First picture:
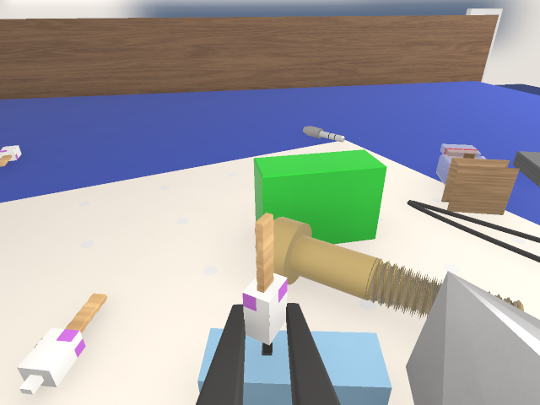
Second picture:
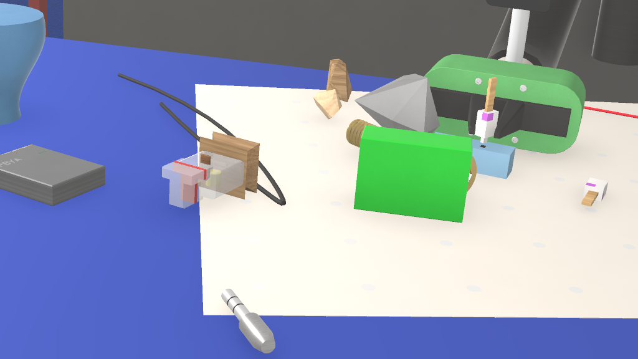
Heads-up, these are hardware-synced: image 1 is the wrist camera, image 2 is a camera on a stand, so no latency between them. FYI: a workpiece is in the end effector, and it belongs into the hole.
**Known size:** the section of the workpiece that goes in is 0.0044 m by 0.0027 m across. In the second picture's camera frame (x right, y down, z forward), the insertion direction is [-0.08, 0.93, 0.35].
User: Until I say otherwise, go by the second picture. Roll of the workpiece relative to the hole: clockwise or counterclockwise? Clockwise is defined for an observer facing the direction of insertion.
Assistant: Clockwise
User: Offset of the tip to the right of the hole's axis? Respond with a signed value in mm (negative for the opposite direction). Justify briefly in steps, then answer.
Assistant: Tip at (483, 142), hole at (483, 146)
Gap along the axis ≈ 3.5 mm
Pushed straight in, it lands at (483, 147)
Its miss has a component of 0.0 px left
Scale that way ≈ 1.42 px/mm
Offset = 0.0 / 1.42 = 0.0 mm
=> 0.0
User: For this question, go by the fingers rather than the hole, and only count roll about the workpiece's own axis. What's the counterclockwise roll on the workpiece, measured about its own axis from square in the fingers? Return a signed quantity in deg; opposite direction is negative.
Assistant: -30
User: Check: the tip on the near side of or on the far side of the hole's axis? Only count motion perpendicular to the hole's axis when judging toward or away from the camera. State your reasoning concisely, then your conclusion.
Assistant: The second picture: tip at (483, 142), hole at (483, 146)
The first picture: tip at (266, 337), hole at (267, 348)
Let g be the gap along the axis, d the offset away from the second picture's camera, and s the offset to the right in the second picture
s ≈ 0.0 mm
In the second picture it looks 2.9 mm out along the axis: 0.95 g + 0.3 d = 2.9
In the first picture it looks 3.5 mm out along the axis: 0.63 g - 0.77 d - 0.08 s = 3.5
Solving: g = 3.6 mm, d = -1.6 mm
=> Near side
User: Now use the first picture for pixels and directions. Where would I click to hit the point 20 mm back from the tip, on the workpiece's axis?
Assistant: (265, 293)
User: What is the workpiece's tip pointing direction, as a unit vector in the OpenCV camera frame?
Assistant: [0.01, 0.88, 0.47]
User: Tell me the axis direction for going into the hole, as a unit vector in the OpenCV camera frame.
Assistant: [0.01, 0.88, 0.47]
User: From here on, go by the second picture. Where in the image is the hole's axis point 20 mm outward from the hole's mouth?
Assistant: (487, 119)
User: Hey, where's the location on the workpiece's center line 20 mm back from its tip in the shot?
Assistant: (487, 115)
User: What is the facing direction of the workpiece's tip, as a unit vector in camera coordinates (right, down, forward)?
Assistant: [-0.08, 0.93, 0.35]
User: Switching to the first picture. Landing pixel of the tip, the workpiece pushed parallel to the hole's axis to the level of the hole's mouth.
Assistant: (266, 344)
